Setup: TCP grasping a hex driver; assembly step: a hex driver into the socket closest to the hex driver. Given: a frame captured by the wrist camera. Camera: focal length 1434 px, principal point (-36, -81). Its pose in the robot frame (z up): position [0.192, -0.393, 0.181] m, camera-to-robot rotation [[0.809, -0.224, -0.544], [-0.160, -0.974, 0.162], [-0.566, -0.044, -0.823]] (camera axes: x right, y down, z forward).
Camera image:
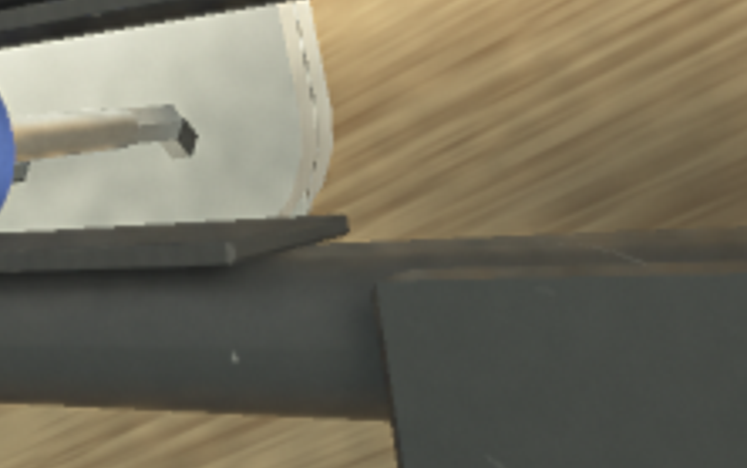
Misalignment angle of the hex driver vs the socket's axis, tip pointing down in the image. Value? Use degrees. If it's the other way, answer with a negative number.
1.7
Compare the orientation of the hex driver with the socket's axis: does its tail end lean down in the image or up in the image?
up
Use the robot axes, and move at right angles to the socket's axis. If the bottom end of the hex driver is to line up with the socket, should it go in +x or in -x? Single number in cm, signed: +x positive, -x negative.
-0.34
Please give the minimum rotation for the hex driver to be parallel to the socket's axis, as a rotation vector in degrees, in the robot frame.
[2, 7, 0]
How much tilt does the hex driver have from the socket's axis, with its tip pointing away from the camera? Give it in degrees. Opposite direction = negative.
-7.3
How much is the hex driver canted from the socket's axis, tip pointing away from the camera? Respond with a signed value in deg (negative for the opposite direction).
-7.3
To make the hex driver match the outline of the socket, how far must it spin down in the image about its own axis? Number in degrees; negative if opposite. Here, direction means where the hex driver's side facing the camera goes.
-2.7
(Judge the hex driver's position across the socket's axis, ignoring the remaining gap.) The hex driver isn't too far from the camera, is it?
No, it isn't.
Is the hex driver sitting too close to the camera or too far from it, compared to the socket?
Too close
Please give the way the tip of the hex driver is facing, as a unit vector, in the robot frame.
[0.13, -0.03, -0.99]
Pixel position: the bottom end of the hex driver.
(168, 122)
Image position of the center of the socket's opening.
(178, 138)
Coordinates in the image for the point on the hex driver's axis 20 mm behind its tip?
(68, 133)
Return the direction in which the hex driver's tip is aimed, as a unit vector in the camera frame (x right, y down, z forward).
[0.67, 0.04, 0.74]
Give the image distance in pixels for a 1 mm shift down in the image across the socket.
7.8
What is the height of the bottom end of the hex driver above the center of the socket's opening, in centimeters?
0.88
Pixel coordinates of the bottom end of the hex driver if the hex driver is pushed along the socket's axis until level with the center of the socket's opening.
(198, 117)
